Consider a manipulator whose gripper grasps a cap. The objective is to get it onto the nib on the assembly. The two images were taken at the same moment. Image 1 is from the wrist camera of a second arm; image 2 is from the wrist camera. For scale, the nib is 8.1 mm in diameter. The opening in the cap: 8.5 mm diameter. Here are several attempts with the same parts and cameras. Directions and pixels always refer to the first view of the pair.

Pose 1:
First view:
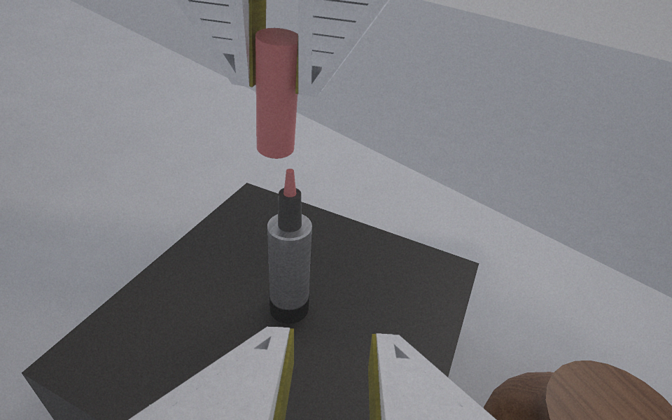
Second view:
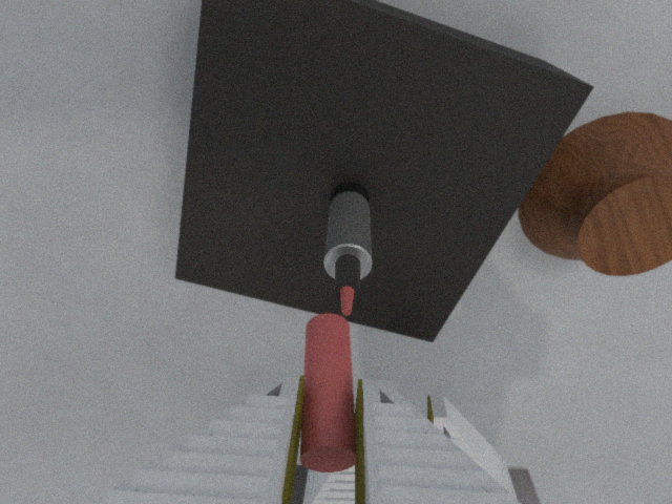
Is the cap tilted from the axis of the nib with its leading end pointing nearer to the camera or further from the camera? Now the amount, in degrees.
further, 5.3 deg
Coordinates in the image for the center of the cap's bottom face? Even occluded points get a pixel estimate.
(275, 148)
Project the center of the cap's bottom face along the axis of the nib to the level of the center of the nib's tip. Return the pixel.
(275, 167)

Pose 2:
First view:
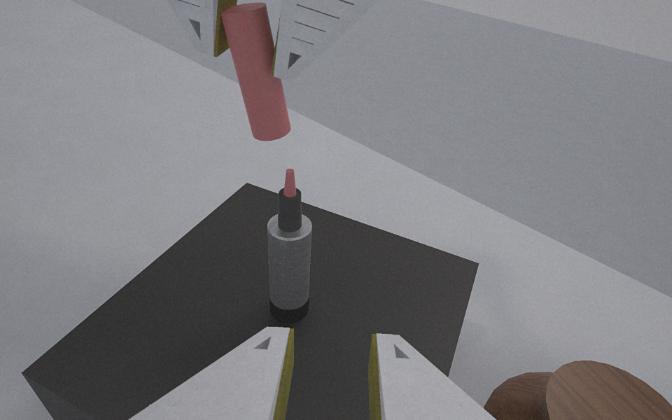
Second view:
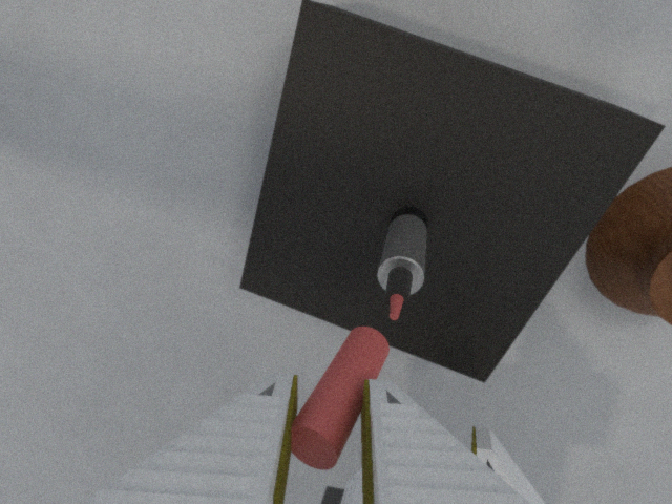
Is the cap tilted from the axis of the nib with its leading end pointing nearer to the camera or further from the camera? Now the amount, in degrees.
nearer, 2.8 deg
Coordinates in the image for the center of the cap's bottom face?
(272, 132)
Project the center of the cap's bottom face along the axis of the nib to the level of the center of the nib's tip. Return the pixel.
(272, 168)
